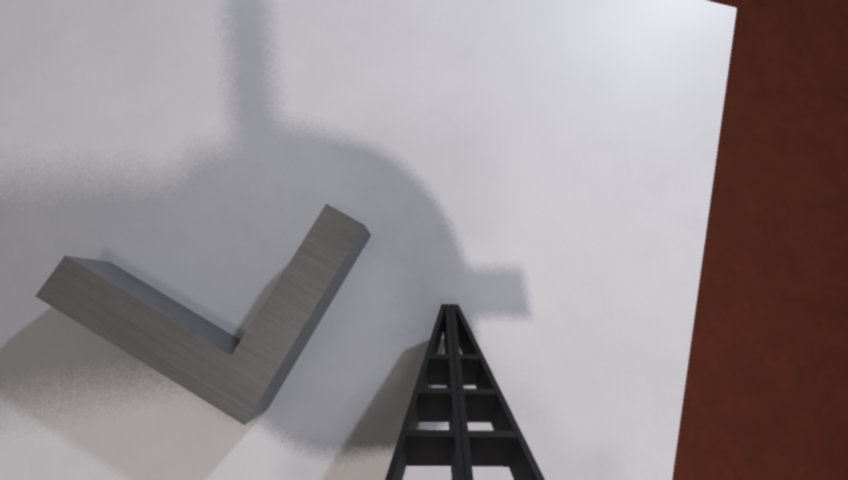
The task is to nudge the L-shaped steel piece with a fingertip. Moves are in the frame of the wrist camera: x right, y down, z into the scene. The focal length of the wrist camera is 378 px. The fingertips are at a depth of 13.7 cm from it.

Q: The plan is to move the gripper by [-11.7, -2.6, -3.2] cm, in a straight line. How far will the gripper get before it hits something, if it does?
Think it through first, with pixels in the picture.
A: Path of the gripper's tip: [448, 316] to [34, 247]
Height above the table: 0.7 cm to 4.1 cm
After 4.3 cm, a finger hits the L-shaped steel piece at [320, 297].
Answer: About 4.3 cm
